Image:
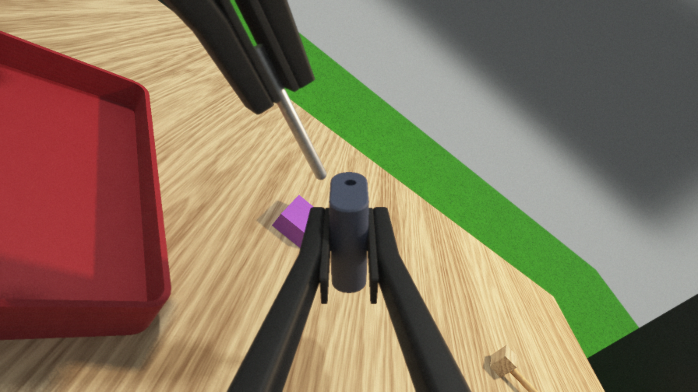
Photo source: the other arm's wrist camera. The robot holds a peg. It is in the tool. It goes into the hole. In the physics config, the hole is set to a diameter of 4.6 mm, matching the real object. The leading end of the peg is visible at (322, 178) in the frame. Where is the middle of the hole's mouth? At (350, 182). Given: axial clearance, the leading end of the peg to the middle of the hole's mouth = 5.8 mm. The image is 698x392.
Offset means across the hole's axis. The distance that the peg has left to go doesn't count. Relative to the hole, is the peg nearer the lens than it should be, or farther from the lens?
Nearer
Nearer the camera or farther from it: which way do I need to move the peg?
Farther from it.
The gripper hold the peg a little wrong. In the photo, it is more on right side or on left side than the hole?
Left side
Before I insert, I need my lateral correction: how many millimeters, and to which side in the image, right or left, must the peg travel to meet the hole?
10.3 mm, right
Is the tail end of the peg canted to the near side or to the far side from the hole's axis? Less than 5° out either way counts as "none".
Near side
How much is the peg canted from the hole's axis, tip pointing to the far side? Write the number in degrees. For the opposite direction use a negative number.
8
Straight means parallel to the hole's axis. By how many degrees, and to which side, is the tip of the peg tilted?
20° to the right
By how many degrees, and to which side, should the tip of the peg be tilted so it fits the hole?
20° to the left
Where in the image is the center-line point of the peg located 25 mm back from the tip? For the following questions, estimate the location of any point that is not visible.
(293, 121)
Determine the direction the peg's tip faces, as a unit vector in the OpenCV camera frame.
[0.34, 0.71, 0.61]
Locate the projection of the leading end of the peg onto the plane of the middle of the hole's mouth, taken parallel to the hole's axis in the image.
(323, 192)
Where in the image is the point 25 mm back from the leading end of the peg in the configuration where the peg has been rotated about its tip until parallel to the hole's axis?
(320, 111)
